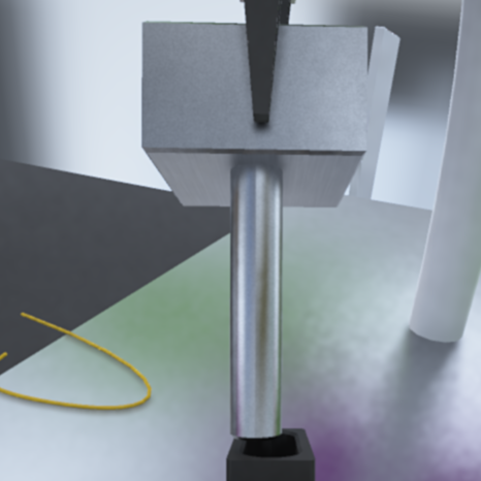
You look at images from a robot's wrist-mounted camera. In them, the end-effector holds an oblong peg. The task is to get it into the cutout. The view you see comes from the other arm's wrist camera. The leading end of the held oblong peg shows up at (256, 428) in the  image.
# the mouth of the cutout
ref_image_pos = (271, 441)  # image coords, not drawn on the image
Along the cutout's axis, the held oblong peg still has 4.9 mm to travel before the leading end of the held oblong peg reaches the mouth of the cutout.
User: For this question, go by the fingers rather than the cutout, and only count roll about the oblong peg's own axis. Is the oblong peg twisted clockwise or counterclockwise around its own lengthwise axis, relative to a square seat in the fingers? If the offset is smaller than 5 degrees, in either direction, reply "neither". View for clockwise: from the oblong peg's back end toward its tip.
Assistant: neither
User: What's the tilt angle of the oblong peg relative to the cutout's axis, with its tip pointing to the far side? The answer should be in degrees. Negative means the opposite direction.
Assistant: 0
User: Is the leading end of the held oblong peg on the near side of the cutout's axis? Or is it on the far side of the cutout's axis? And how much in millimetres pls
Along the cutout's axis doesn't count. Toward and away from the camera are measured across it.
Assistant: 3 mm to the near side
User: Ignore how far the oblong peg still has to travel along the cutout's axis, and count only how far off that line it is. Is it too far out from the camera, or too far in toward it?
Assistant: Too far in toward the camera, 3 mm.
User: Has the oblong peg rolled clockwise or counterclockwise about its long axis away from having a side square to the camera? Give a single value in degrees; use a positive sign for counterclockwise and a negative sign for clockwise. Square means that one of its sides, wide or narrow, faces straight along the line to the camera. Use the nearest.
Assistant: -2
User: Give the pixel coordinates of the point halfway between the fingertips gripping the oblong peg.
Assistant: (263, 160)
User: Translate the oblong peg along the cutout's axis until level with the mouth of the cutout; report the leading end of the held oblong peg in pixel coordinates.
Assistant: (256, 443)
